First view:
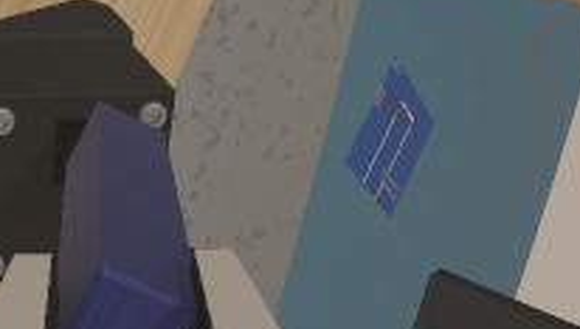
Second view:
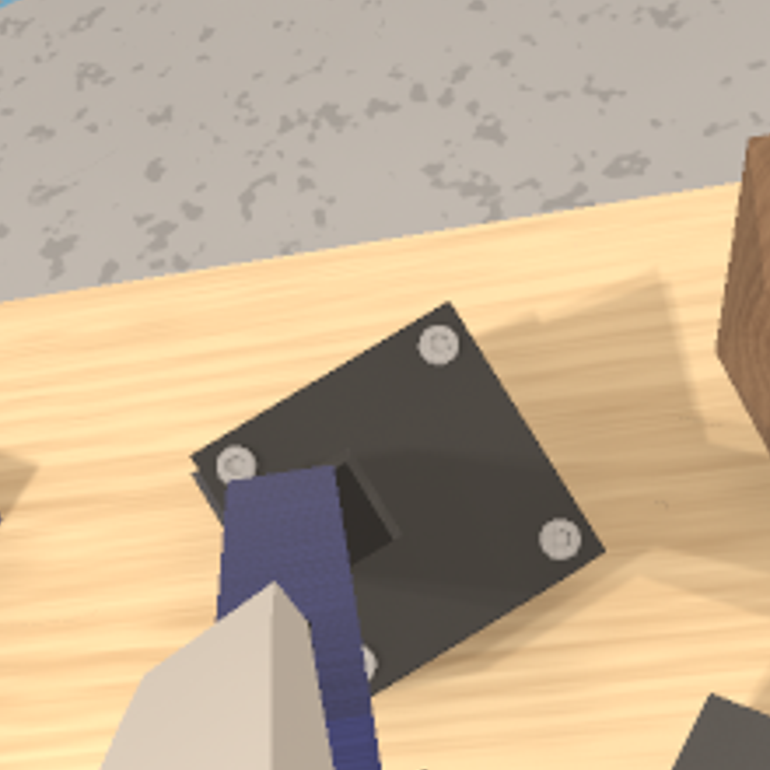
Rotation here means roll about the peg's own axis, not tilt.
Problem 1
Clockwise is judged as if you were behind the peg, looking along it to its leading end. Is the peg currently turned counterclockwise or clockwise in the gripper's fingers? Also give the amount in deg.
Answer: 28 degrees clockwise
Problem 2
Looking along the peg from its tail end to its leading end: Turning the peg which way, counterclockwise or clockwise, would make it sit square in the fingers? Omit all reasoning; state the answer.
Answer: counterclockwise
